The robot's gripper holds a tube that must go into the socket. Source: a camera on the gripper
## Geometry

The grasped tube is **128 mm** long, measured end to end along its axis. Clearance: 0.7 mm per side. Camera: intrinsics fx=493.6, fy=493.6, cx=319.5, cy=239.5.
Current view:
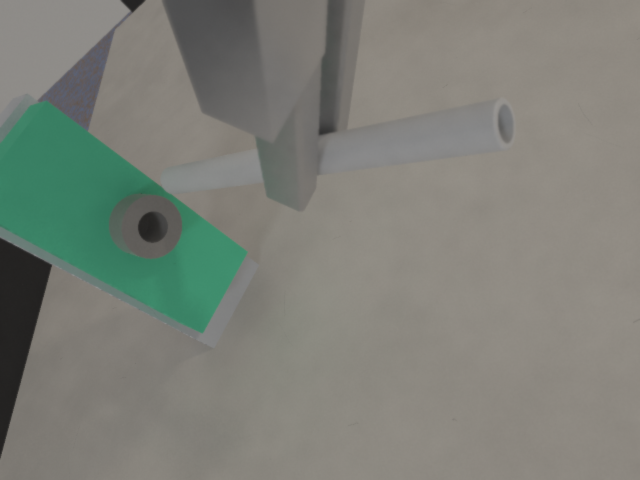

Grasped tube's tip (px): (173, 180)
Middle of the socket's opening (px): (153, 227)
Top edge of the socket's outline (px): (155, 211)
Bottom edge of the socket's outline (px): (151, 242)
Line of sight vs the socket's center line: 26.5°
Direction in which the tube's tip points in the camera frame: [-0.73, 0.01, 0.69]
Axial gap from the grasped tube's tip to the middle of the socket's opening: 3.0 mm
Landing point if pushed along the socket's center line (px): (169, 180)
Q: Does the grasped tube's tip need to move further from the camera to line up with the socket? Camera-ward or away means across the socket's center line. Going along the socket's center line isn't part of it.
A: No
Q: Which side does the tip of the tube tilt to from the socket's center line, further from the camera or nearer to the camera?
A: Nearer
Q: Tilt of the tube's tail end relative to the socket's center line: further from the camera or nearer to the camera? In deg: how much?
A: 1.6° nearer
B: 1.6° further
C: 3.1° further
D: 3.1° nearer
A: B
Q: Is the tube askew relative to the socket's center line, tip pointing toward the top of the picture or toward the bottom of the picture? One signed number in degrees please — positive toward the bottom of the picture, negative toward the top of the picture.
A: 6.8
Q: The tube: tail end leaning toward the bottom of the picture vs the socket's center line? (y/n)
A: No
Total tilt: 6.9°
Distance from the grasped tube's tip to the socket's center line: 19.0 mm
